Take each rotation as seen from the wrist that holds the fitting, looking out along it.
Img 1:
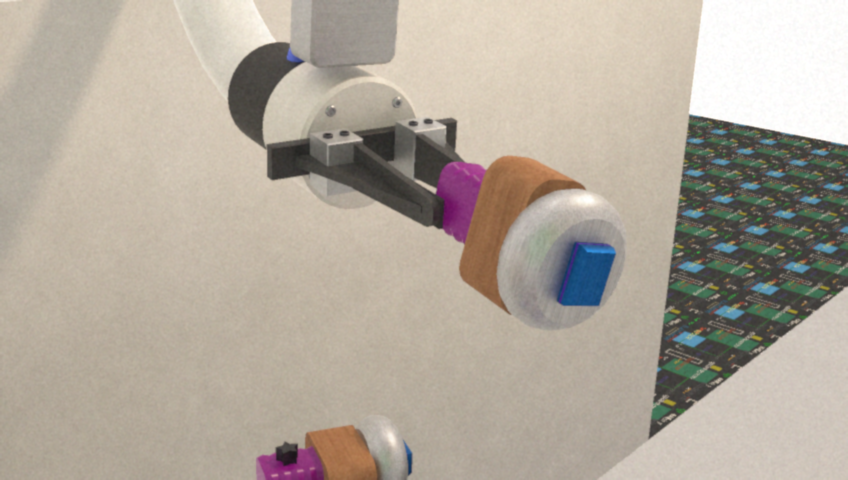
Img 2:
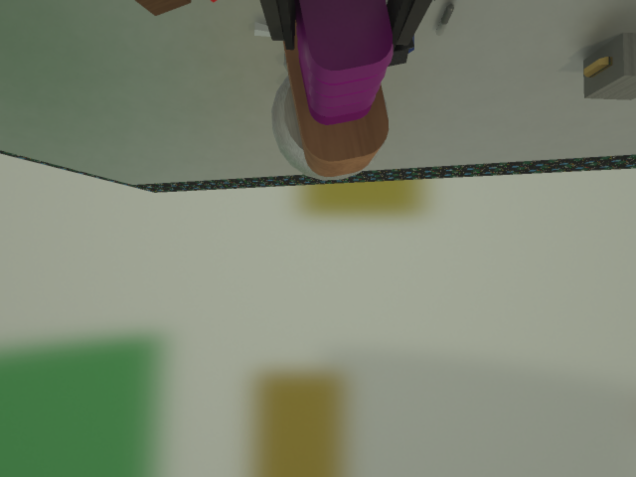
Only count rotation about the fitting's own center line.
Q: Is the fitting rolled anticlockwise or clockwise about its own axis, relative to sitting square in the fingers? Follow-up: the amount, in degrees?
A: anticlockwise, 14 degrees
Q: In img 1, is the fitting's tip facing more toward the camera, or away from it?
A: toward
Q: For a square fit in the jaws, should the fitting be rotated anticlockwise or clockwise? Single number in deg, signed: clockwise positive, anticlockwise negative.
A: 14
